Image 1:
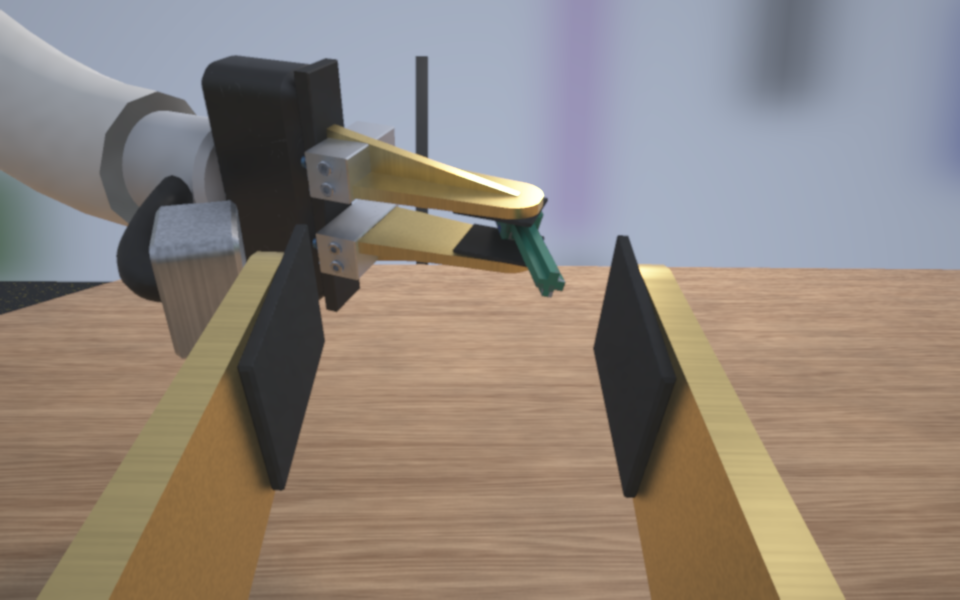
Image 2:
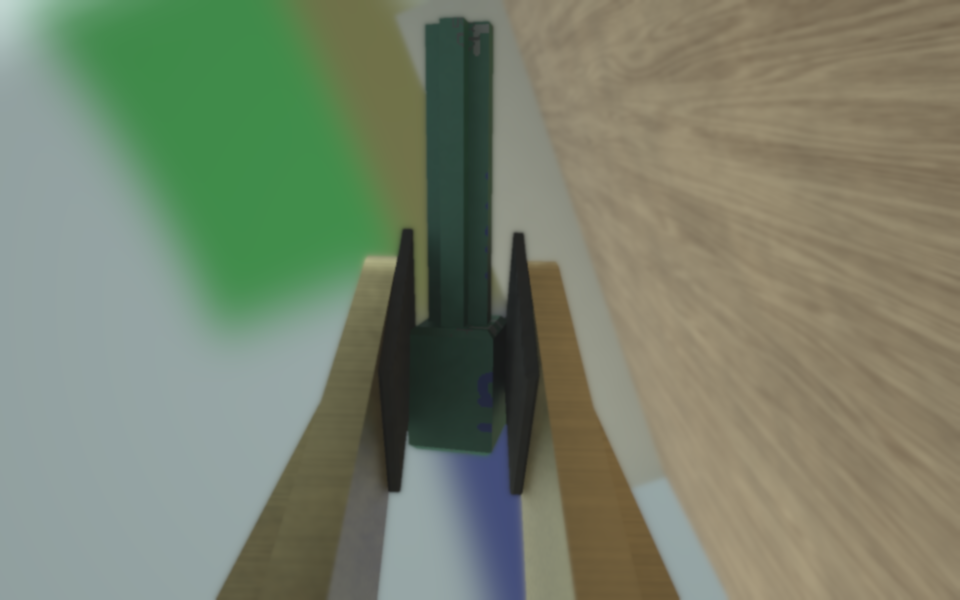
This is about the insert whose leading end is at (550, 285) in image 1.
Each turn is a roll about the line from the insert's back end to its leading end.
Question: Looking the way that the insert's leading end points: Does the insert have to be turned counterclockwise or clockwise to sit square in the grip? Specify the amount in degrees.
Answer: 13.8° clockwise
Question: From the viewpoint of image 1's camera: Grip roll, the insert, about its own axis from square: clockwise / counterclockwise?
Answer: clockwise
